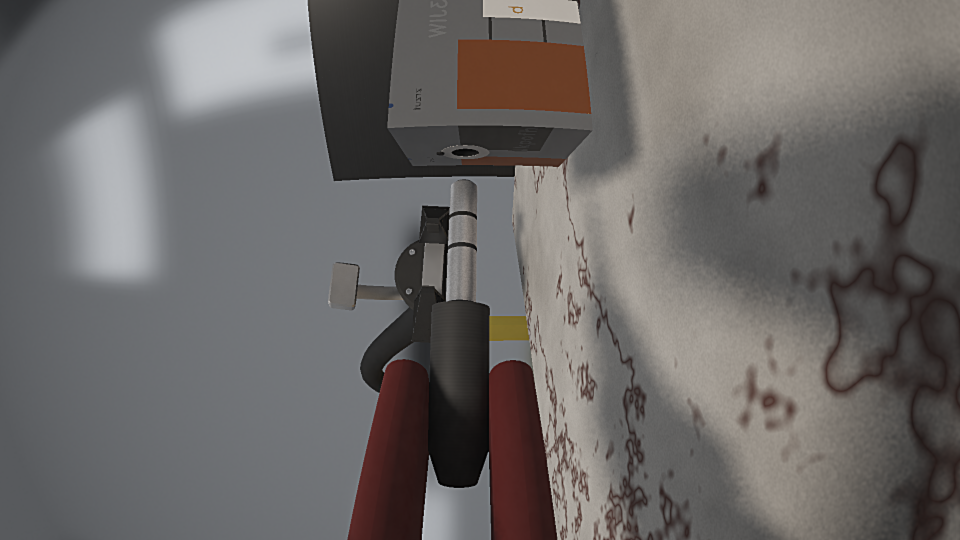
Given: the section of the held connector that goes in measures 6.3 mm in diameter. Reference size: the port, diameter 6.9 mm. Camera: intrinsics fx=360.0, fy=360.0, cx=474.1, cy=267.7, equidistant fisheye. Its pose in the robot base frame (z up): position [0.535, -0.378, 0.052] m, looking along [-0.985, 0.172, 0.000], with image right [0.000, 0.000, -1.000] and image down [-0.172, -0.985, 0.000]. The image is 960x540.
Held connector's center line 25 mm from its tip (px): [461, 284]
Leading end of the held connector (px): [464, 184]
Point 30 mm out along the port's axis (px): [465, 271]
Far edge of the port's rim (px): [465, 156]
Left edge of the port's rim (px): [451, 152]
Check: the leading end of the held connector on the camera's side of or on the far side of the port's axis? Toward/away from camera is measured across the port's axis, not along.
Camera's side
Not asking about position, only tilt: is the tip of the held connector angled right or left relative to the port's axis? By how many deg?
1.3° right
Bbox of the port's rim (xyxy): [451, 148, 478, 156]
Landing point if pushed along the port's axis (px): [464, 148]
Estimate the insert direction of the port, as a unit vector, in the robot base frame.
[0.20, 0.98, 0.00]
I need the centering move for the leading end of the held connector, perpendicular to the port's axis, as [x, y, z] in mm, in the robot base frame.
[-3.2, 0.7, -0.2]
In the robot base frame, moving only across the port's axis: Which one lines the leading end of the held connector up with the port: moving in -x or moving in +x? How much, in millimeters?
3.2 mm -x
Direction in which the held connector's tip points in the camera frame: [0.01, -0.95, 0.32]
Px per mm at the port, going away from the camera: 1.1
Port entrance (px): [465, 152]
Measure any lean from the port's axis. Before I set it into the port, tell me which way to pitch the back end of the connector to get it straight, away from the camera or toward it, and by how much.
Away from the camera by 20.5°
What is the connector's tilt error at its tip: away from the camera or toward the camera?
The tip is off by 20.5° away from the camera.
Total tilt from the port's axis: 20.6°
